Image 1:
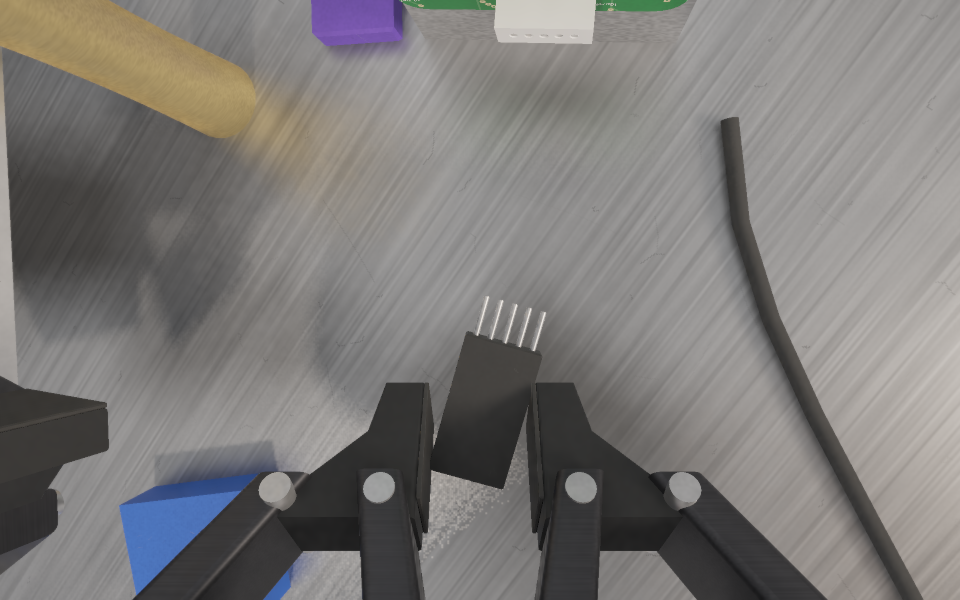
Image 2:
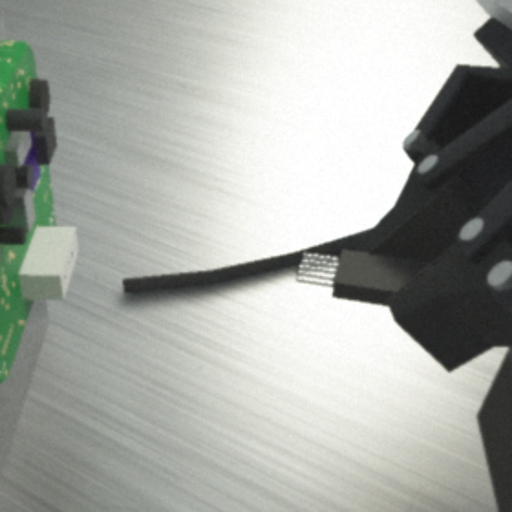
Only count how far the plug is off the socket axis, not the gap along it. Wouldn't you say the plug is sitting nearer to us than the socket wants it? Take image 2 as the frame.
Yes
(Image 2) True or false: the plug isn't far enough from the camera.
True
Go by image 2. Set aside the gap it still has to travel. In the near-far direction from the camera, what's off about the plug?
It's too near the camera.
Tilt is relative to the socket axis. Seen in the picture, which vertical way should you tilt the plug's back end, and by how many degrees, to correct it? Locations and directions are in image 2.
Up, 8°
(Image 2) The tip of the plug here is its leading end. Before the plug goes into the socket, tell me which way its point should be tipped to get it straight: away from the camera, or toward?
Toward
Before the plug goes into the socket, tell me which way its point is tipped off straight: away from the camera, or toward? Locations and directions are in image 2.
Away
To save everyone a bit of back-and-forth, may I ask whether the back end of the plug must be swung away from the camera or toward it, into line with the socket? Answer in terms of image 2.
Away
